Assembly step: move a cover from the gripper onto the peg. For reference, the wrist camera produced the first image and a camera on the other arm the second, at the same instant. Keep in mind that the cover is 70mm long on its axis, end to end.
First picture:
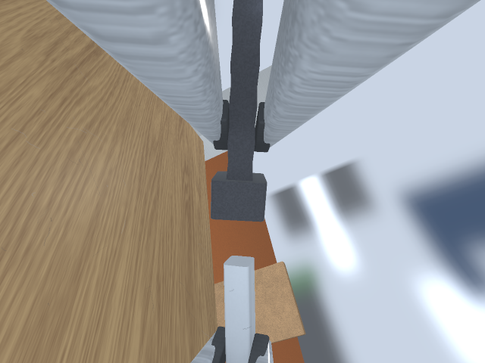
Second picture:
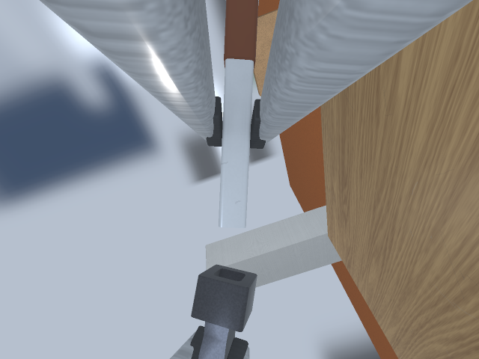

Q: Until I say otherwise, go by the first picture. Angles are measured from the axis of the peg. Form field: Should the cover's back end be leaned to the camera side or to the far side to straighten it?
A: The back end should be leaned 11.5° to the far side.

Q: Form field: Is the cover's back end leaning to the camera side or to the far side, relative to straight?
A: The back end leans 11.5° to the camera side.

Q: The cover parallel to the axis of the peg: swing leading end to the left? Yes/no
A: No

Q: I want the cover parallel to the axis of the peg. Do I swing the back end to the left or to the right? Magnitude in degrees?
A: Left, 3.7°

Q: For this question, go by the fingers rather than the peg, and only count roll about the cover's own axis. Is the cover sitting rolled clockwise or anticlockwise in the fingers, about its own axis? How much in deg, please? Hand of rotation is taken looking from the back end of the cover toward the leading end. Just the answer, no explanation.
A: Clockwise, 1.1°

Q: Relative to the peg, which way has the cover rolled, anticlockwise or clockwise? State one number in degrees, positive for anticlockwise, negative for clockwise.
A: 16.6

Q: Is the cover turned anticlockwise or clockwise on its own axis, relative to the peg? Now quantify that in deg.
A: Anticlockwise, 16.6°

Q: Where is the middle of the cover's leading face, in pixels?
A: (238, 211)

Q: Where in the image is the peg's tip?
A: (239, 260)

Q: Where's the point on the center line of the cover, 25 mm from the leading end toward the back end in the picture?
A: (241, 147)

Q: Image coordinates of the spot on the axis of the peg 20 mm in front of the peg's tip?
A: (238, 211)

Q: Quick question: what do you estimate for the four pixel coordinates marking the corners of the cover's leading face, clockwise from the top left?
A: (217, 202), (260, 204), (264, 222), (209, 219)

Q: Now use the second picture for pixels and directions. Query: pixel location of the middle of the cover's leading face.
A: (230, 274)

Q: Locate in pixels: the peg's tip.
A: (232, 224)

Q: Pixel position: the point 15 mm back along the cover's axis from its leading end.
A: (223, 314)

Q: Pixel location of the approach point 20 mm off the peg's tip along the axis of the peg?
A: (230, 274)

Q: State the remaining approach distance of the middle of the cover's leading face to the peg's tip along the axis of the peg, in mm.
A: 19.9 mm

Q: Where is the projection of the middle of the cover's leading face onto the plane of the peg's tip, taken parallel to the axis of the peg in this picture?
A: (232, 224)

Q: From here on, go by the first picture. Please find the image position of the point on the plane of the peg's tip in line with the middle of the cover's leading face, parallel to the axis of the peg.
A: (239, 260)

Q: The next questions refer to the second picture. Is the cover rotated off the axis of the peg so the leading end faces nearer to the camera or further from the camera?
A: Further

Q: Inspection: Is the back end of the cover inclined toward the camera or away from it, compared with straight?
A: The back end is inclined 9.7° toward the camera.
